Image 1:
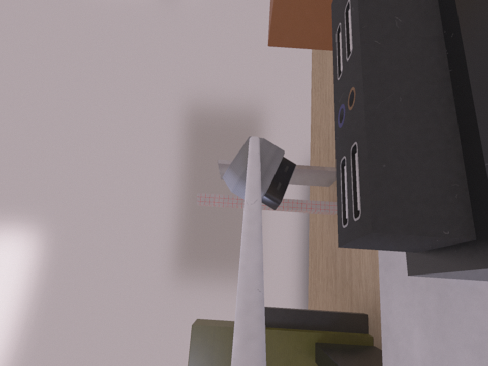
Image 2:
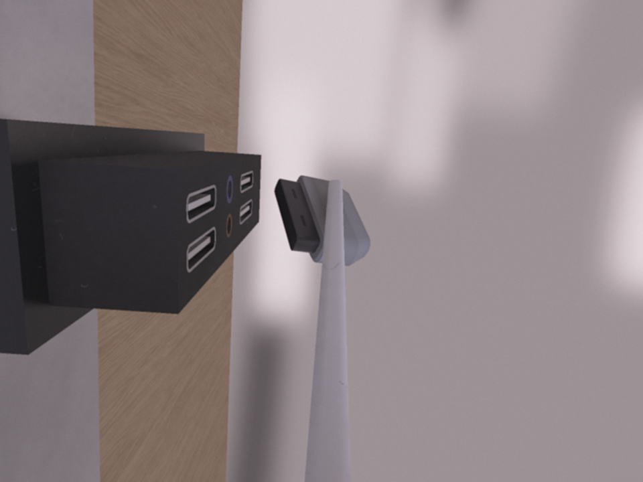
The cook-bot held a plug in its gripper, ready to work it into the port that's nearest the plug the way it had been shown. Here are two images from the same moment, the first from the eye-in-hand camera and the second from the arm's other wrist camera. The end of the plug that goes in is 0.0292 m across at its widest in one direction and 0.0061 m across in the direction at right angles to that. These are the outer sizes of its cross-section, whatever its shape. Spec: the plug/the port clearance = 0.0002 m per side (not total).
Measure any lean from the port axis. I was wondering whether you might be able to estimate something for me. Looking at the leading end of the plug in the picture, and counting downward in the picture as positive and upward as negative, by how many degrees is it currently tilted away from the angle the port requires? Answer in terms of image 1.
+27°

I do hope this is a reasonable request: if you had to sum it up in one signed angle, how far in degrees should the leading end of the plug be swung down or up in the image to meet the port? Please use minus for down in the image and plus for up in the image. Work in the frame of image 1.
+27°

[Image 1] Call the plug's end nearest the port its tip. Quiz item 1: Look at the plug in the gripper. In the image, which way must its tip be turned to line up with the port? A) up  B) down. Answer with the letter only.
A

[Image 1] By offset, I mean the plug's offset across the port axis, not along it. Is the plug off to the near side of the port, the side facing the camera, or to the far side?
near
